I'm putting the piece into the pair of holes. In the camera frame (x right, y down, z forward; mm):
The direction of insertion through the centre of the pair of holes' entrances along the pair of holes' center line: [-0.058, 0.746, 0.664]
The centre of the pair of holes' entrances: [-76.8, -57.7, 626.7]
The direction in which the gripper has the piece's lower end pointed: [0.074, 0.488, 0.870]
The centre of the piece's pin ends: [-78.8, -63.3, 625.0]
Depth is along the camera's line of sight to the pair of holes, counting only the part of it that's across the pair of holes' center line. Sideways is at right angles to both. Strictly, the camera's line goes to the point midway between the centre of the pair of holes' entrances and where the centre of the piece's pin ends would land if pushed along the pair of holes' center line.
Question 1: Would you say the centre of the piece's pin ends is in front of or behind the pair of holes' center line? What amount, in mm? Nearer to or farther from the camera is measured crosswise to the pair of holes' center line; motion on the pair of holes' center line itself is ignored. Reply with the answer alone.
Behind, 2.6 mm

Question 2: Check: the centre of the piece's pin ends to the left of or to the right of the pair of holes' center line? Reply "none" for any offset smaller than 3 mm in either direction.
none

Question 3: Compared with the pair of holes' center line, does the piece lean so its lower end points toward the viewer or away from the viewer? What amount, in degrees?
Away, 18.2 degrees

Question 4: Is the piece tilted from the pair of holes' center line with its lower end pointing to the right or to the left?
Right
